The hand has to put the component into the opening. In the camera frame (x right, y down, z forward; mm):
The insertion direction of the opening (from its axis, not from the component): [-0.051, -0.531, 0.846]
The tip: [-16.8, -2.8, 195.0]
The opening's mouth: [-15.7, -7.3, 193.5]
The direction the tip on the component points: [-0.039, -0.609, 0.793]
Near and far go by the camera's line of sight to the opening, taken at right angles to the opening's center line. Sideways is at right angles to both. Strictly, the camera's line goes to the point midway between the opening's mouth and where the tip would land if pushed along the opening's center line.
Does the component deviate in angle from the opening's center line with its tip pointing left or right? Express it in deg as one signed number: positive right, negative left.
0

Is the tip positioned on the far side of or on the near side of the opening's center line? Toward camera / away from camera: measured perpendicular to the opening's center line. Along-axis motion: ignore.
far side

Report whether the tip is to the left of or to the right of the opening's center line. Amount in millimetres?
left, 0.9 mm

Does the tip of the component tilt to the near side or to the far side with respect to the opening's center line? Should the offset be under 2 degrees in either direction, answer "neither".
near side
